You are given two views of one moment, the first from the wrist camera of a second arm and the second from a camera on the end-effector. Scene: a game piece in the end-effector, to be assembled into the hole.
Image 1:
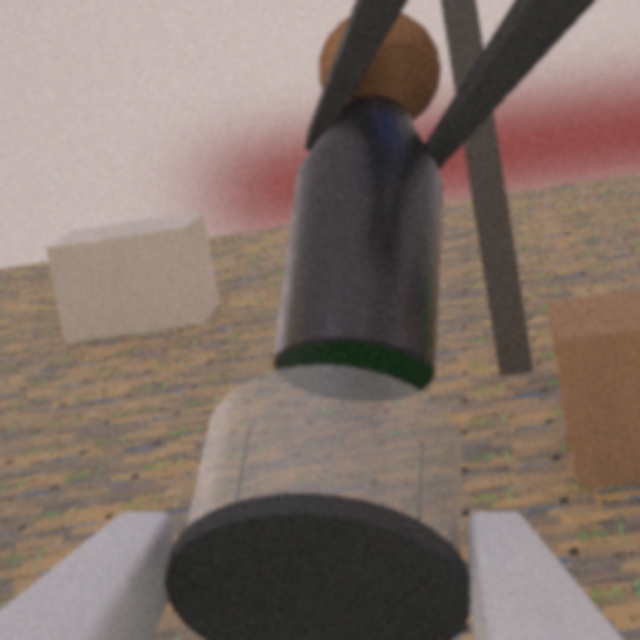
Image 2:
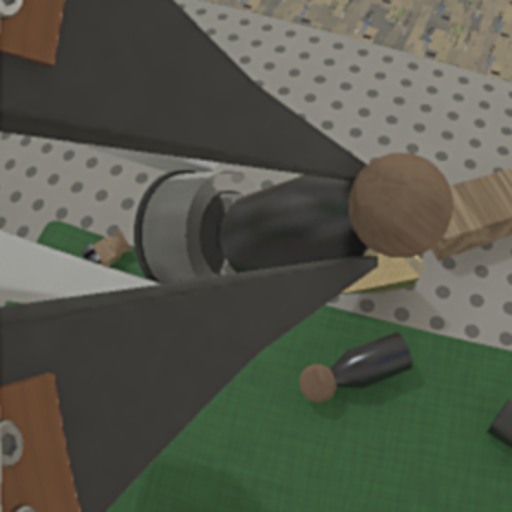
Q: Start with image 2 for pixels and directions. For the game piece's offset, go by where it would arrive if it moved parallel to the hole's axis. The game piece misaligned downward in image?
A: Yes

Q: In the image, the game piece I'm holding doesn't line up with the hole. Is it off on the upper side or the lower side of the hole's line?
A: lower

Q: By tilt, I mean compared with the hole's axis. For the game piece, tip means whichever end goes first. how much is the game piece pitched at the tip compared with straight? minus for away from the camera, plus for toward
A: -16°

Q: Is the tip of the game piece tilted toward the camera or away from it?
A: away

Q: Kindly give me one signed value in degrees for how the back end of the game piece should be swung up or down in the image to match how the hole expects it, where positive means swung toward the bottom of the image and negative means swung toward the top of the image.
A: +7°

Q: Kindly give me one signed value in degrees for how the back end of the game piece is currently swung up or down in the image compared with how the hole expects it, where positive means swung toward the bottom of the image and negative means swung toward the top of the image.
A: -7°

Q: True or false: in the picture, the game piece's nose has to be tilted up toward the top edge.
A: True

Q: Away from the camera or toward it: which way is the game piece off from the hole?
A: toward

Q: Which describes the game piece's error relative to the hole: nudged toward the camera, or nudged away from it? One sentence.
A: It's nudged toward the camera.

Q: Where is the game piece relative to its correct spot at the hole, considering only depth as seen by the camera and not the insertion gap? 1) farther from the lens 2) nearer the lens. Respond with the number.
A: 2
